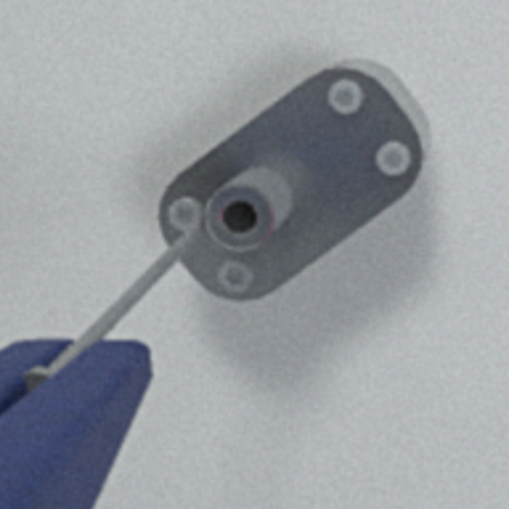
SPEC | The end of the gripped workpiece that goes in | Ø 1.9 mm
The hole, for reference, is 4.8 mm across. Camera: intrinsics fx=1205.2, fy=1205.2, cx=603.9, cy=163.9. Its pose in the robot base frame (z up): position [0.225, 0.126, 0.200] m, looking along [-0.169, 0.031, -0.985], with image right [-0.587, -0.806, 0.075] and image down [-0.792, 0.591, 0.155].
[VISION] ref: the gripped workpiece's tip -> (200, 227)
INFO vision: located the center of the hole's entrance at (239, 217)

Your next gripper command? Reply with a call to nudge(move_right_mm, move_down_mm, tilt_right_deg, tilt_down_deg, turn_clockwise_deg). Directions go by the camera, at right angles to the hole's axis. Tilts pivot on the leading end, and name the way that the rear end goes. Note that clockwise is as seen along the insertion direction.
nudge(5.0, -1.0, 5, -7, 0)
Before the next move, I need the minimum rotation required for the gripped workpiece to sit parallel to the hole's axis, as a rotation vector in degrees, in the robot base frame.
[8, 3, 0]
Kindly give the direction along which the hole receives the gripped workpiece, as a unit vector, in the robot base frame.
[0.00, 0.00, -1.00]
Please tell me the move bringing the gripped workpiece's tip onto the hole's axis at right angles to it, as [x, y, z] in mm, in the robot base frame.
[-2.1, -4.7, 0.0]
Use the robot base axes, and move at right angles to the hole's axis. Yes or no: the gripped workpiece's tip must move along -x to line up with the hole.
yes
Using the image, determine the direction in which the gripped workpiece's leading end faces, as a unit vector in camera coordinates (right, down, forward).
[0.00, -0.28, 0.96]
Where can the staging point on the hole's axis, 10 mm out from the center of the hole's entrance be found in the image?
(222, 232)
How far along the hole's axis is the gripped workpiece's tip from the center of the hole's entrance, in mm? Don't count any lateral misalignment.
1 mm
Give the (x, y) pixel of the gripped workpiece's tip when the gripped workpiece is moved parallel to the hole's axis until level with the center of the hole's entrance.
(202, 225)
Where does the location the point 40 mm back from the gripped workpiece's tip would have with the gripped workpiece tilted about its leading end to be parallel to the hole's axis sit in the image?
(102, 306)
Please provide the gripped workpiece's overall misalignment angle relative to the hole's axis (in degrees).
8.7°
